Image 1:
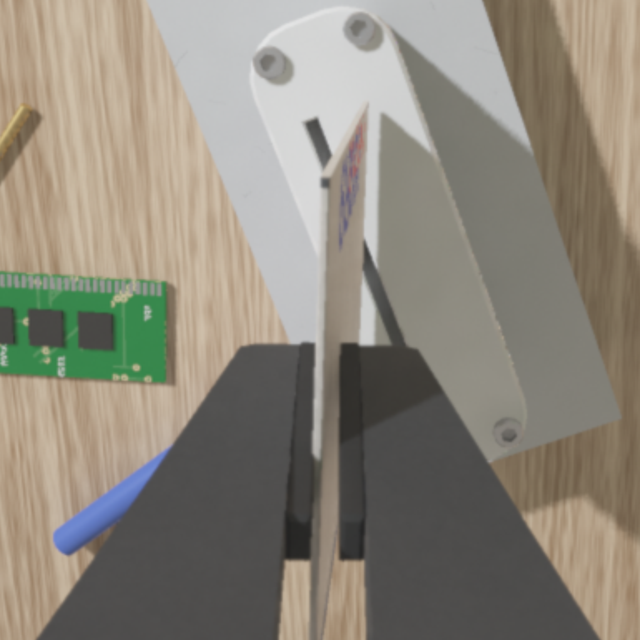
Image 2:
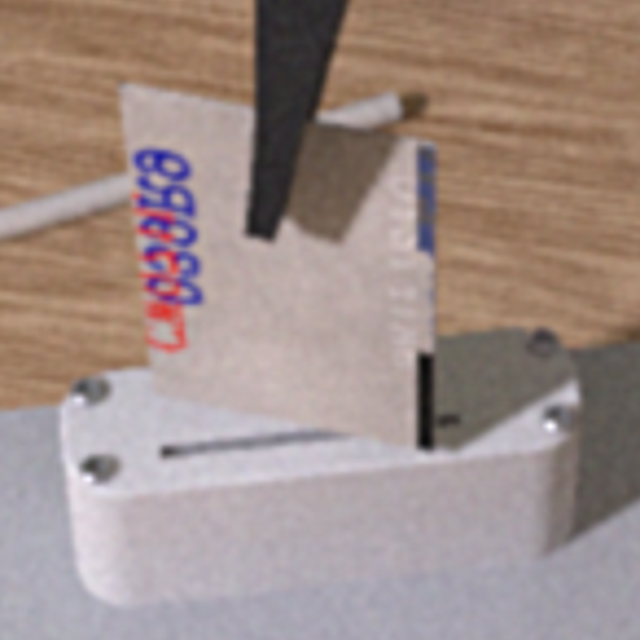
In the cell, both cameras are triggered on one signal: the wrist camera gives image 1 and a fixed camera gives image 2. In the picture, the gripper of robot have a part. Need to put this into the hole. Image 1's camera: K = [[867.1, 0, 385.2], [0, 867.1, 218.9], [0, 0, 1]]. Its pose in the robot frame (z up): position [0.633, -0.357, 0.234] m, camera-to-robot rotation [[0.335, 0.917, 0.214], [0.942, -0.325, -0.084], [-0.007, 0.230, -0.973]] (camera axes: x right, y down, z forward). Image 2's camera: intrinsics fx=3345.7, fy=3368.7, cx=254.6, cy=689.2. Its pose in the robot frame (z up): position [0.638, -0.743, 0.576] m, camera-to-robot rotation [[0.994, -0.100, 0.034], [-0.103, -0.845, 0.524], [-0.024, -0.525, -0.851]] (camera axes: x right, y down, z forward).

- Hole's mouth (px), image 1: (363,253)
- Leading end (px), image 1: (361,241)
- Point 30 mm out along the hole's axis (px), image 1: (356,302)
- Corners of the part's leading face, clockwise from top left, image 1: (363,107), (368,108), (358,366), (354,366)
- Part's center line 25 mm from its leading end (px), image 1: (353,277)
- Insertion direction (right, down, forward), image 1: [0.01, -0.23, 0.97]
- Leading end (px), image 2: (293,422)
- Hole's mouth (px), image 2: (311,434)
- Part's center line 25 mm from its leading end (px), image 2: (289,340)
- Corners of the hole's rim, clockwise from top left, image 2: (161,444), (458,412), (460,424), (163,456)
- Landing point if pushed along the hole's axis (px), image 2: (293,432)
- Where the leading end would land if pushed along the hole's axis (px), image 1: (361,237)

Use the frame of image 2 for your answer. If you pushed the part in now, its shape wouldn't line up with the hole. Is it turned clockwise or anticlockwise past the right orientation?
It's turned clockwise past it.

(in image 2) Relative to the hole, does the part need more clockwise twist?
No.

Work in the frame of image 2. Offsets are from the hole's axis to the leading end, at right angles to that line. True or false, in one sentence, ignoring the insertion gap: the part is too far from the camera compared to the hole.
True, it is too far from the camera.

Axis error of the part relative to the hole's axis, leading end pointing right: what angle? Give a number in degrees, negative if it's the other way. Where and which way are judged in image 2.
+1

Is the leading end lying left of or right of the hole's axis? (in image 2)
Left

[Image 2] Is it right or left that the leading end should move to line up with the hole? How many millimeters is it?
3.3 mm right

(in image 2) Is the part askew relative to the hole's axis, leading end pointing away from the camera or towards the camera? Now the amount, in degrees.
1° away

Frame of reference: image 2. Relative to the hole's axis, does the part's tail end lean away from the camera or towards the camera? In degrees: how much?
1° towards

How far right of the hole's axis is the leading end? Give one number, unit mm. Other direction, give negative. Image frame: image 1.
-0.6
